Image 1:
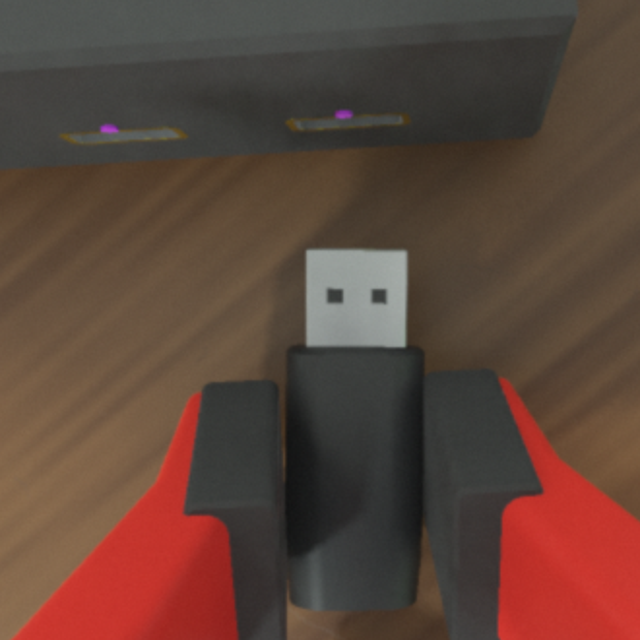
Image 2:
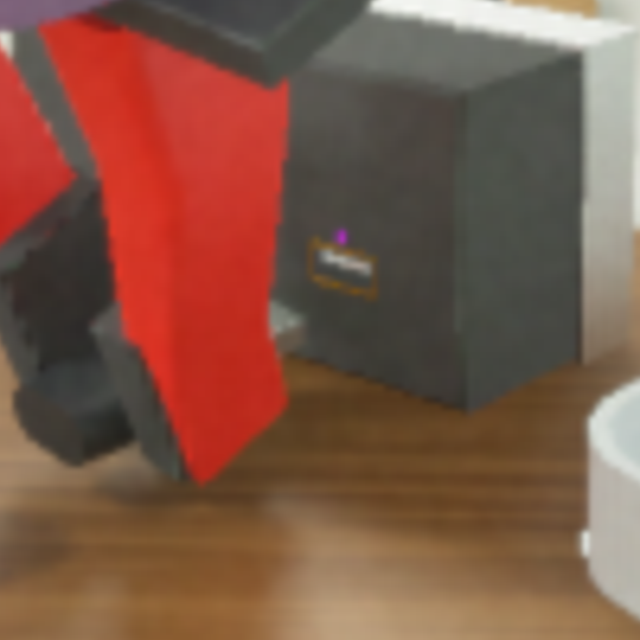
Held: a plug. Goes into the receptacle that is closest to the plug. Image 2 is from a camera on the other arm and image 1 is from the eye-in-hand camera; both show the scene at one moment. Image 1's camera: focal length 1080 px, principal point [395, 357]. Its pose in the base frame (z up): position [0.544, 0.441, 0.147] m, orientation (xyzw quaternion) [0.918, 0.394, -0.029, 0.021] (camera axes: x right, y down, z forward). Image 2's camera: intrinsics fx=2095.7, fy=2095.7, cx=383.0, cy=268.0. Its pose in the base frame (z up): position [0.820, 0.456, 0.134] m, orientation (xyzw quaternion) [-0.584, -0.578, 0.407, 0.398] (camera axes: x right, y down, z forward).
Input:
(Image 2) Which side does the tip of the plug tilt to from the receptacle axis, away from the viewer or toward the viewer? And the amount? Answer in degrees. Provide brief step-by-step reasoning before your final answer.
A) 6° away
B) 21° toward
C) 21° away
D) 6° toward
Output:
Tip at [278, 315]
30 mm back along its center line: [124, 389]
If it were straight, that would be at [132, 377]
The difference has a component of 12.5 px away from the viewer
At about 4.31 px/mm, that's 12.5 / 4.31 = 2.9 mm
Its back end leans asin(2.9 / 30) = 6° that way, so its tip points toward the viewer
So: D
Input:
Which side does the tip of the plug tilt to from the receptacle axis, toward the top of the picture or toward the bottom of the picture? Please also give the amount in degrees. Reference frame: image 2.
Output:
2° up
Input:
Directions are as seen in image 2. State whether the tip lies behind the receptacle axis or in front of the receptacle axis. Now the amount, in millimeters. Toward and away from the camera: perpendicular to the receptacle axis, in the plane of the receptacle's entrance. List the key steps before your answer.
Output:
Image 2: tip at [278, 315], receptacle at [343, 269]
Image 1: tip at [356, 248], receptacle at [348, 122]
Let g be the gap along the axis, d the offset away from image 2's camera, and s the offset downward in image 2
s ≈ 2.8 mm
In image 2 it looks 11.8 mm out along the axis: 0.72 g + 0.69 d = 11.8
In image 1 it looks 15.0 mm out along the axis: 0.98 g + 0.12 d + 0.17 s = 15.0
Solving: g = 14.6 mm, d = 1.9 mm
So: 1.9 mm behind
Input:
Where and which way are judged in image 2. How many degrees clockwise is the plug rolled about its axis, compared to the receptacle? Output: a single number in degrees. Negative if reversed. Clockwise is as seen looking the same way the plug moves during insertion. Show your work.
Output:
Across its tip, its midline runs from [278, 328] to [278, 303]
Matched to the receptacle, that would run from [280, 329] to [277, 302]
So it's rolled about 9° clockwise
So: 9
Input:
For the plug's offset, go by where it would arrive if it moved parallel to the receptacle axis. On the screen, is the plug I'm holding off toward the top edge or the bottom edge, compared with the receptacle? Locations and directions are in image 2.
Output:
bottom
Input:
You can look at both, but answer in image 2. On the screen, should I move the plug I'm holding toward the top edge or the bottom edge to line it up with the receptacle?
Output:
top
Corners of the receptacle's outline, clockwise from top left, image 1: [292, 120], [400, 114], [403, 123], [299, 129]
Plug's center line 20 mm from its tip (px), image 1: [355, 411]
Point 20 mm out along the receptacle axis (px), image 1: [356, 291]
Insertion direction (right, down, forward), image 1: [-0.05, -1.00, -0.01]
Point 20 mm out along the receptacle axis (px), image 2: [253, 306]
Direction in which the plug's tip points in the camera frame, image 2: [0.70, -0.34, 0.63]
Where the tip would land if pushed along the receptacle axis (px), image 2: [343, 288]
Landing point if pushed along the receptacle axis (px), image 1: [350, 127]
